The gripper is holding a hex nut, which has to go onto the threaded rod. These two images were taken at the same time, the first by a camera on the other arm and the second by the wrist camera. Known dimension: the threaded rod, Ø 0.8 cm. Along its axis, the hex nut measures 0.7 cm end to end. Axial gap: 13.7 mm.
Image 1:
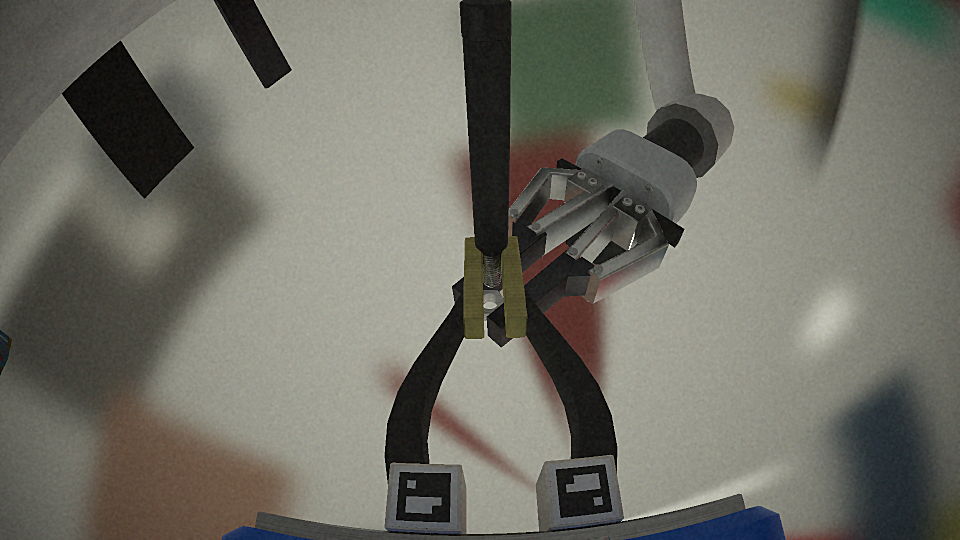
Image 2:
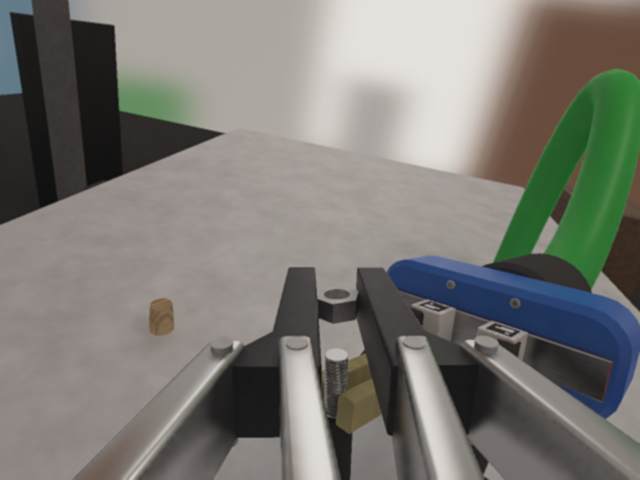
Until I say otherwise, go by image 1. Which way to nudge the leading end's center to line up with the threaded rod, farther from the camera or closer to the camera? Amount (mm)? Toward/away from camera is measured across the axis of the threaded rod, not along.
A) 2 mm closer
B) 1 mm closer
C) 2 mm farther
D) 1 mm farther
D
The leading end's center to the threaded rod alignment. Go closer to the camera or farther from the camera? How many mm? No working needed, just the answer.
1 mm farther
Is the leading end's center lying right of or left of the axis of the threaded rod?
left
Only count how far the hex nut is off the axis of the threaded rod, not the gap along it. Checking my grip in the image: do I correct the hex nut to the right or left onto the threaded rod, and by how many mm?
Right, 1 mm
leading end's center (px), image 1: (489, 301)
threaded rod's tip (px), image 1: (491, 280)
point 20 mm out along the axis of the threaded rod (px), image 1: (492, 307)
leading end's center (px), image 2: (337, 313)
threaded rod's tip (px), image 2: (336, 354)
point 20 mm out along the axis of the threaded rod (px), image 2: (338, 297)
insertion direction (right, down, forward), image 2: [-0.01, 0.96, 0.27]
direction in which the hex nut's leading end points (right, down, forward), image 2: [0.03, 0.96, 0.27]
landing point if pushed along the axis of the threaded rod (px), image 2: (336, 351)
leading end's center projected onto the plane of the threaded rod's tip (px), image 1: (489, 282)
